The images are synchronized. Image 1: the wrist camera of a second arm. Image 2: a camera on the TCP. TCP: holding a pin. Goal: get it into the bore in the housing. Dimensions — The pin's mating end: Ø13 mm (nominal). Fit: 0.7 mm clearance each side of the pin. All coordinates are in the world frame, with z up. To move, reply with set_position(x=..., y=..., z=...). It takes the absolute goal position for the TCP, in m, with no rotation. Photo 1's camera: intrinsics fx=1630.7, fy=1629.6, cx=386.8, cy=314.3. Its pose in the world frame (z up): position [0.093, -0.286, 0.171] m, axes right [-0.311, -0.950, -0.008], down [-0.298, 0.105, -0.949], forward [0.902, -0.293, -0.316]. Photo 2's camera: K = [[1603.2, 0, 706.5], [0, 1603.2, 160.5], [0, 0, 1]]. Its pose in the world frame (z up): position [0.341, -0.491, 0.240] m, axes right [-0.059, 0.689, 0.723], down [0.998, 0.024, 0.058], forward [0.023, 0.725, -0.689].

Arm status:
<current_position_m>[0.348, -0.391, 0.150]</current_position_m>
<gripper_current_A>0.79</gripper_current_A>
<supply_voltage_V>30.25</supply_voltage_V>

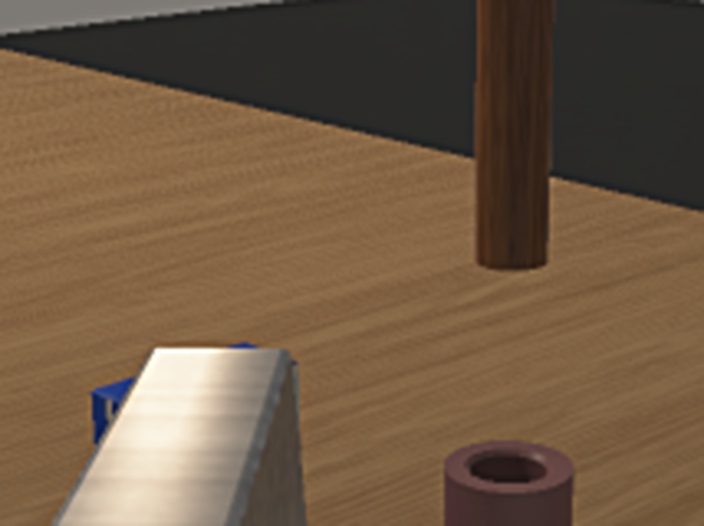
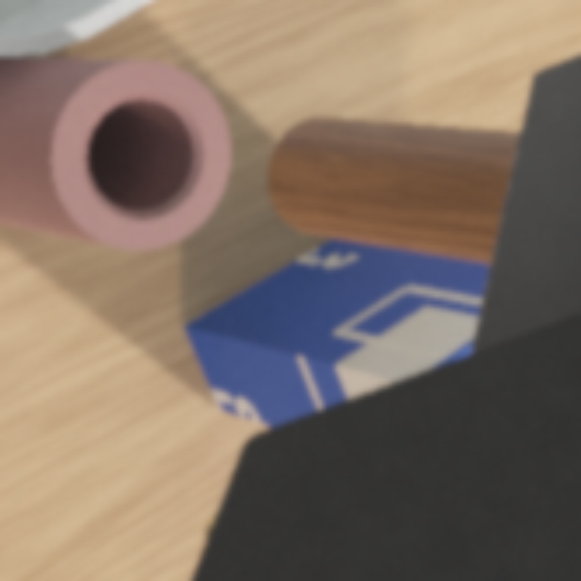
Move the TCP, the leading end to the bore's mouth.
set_position(x=0.348, y=-0.391, z=0.110)

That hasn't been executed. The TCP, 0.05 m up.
set_position(x=0.348, y=-0.391, z=0.200)

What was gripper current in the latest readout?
0.79 A
